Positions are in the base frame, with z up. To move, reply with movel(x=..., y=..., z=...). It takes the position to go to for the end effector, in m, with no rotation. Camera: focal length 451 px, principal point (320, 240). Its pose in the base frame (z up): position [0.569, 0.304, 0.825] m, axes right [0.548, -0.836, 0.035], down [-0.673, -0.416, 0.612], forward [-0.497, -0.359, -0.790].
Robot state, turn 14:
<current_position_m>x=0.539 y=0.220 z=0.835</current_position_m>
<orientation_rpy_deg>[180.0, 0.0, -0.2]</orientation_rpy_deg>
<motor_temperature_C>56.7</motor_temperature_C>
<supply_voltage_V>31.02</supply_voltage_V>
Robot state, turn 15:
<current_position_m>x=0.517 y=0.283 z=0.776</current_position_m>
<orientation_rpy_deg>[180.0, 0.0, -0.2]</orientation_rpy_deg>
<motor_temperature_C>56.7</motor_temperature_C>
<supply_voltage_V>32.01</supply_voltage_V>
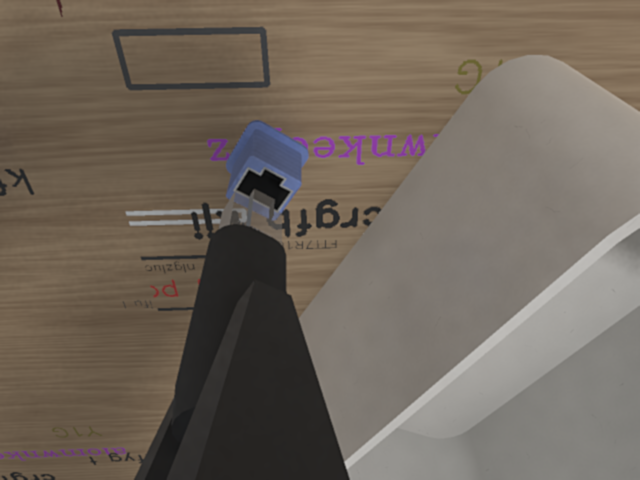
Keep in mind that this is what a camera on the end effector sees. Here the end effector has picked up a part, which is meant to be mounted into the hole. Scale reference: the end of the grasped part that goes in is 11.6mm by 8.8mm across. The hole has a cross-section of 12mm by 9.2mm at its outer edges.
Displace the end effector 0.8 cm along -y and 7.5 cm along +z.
movel(x=0.517, y=0.275, z=0.851)
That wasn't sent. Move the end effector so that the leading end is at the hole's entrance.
movel(x=0.515, y=0.280, z=0.762)
